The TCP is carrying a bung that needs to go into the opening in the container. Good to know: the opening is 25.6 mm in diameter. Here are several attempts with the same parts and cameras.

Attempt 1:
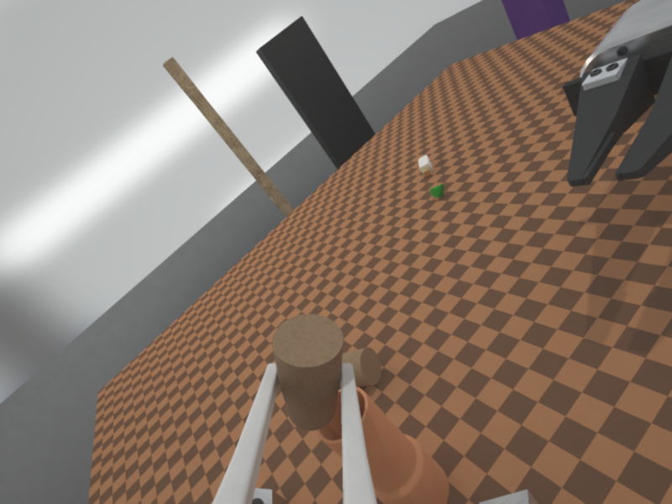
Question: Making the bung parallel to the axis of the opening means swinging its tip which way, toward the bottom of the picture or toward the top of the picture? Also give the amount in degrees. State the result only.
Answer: Up, 23.7°

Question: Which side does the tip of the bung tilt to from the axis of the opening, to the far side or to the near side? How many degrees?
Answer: Far side, 25.6°

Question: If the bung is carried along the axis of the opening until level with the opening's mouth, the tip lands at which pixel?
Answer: (331, 427)

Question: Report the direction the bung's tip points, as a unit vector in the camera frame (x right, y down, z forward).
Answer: [0.00, 0.82, 0.57]

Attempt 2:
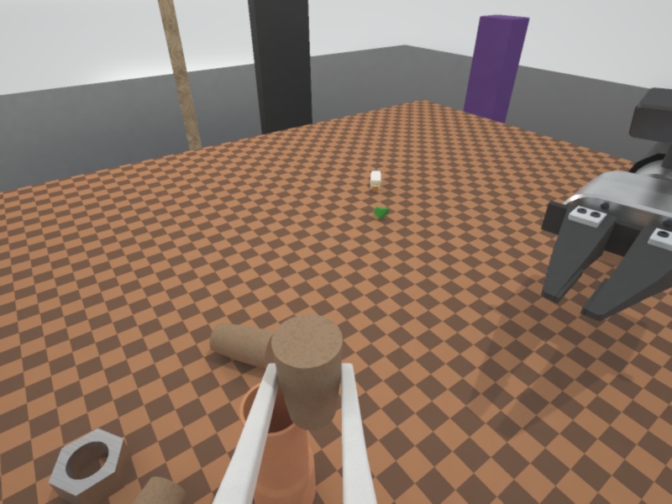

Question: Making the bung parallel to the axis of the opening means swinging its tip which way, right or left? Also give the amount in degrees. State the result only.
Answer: Left, 0.9°

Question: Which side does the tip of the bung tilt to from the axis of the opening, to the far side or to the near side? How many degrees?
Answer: Far side, 0.4°

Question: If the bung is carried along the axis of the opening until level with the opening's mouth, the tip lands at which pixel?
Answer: (312, 408)

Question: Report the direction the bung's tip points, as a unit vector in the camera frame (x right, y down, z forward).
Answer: [0.01, 0.81, 0.58]

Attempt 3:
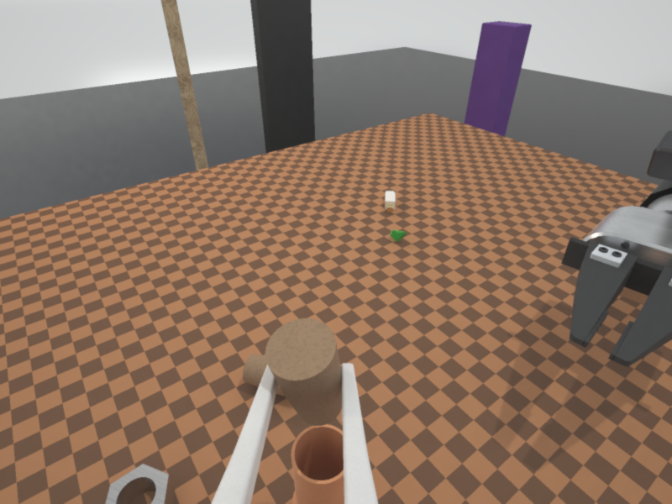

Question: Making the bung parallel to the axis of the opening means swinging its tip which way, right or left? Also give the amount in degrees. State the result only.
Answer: Left, 8.4°

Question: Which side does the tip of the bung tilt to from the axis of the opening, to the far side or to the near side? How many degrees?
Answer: Far side, 7.9°

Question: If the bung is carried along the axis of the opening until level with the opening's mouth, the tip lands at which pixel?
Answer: (321, 436)

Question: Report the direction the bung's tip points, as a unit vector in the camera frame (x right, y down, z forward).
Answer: [0.14, 0.72, 0.68]

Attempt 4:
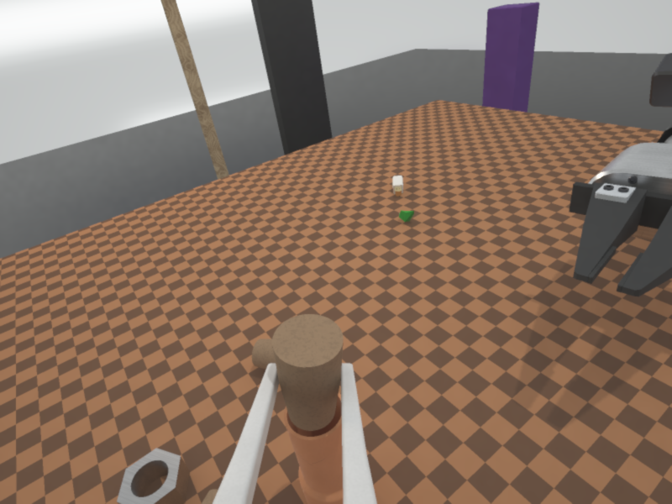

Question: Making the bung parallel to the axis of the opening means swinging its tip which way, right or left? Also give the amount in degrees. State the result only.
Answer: Right, 7.2°

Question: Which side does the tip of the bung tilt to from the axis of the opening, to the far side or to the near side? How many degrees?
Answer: Far side, 3.9°

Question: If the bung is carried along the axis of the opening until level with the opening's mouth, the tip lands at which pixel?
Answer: (314, 419)

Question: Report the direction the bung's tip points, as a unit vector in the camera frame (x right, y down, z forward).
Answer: [0.00, 0.82, 0.57]

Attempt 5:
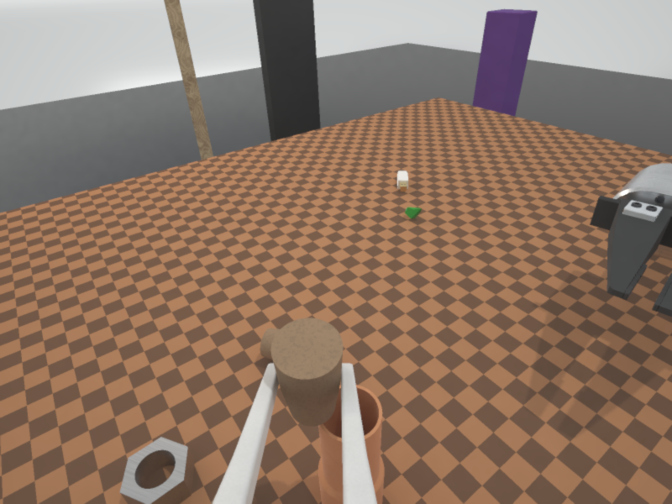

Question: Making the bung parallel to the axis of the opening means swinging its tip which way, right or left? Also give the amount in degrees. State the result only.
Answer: Right, 1.1°

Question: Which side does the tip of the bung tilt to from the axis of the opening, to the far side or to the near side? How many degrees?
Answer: Far side, 8.2°

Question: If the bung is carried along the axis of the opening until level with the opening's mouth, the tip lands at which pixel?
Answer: (312, 405)

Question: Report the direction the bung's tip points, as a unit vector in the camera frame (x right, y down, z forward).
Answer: [0.01, 0.73, 0.68]

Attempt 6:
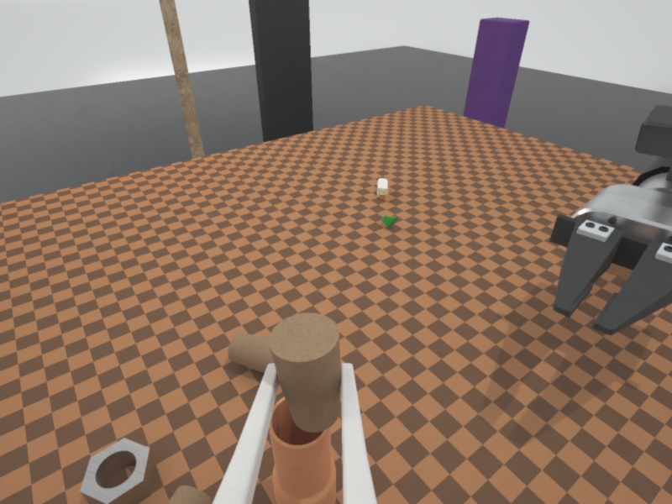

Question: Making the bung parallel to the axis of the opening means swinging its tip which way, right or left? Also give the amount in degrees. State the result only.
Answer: Left, 3.9°

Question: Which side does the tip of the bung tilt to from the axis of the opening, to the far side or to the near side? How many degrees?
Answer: Near side, 4.3°

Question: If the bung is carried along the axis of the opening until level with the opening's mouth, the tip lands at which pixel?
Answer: (316, 427)

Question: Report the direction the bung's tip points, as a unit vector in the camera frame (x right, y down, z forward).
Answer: [0.08, 0.85, 0.52]

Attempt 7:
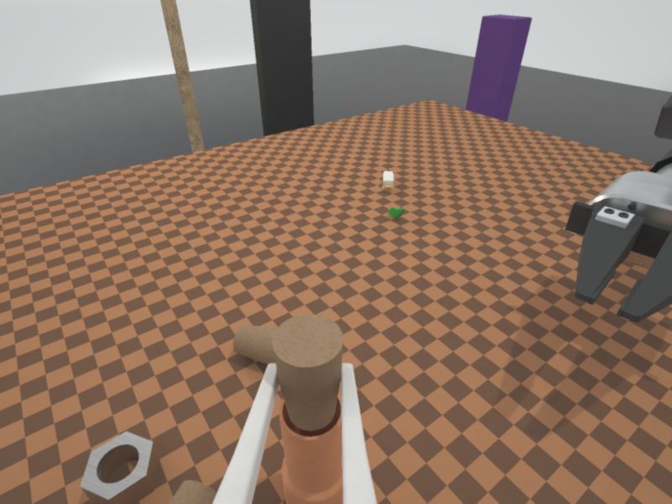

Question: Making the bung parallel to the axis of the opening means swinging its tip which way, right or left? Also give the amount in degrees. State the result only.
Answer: 0.0°

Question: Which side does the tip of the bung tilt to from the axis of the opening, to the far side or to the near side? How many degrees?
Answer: 0.0°

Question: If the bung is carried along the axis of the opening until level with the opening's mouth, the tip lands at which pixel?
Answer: (311, 408)

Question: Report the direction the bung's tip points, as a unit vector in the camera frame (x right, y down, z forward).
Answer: [0.00, 0.82, 0.57]

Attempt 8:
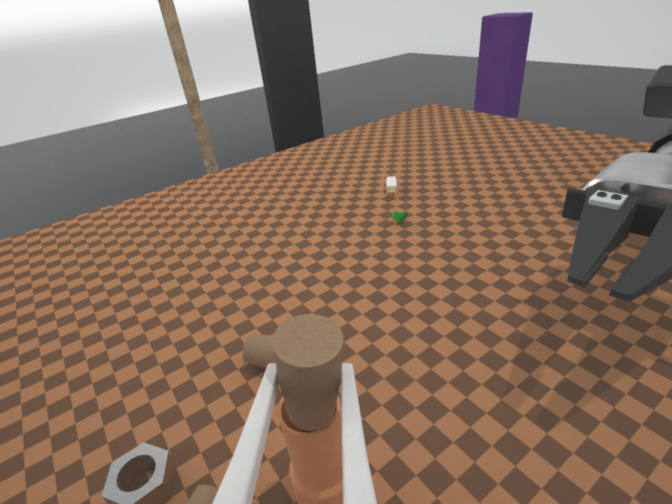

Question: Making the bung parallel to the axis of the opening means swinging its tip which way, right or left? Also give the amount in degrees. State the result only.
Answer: Right, 5.0°

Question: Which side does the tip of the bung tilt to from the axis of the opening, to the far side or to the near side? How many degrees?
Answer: Far side, 3.0°

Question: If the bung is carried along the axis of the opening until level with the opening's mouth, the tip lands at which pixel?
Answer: (313, 415)

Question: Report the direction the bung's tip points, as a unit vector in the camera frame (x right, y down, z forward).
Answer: [0.00, 0.82, 0.57]
